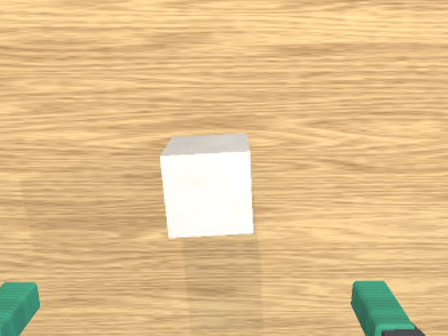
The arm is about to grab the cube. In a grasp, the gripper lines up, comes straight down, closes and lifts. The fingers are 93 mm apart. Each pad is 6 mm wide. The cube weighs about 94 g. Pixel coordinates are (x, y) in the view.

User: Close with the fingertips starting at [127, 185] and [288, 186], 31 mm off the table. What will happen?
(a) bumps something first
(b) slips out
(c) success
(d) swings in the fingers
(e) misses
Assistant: c
